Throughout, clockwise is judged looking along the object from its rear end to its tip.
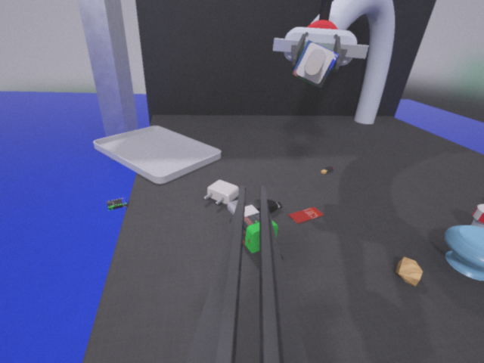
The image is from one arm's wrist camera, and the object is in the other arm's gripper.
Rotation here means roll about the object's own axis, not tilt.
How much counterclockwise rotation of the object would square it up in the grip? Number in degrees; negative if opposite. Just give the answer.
-18
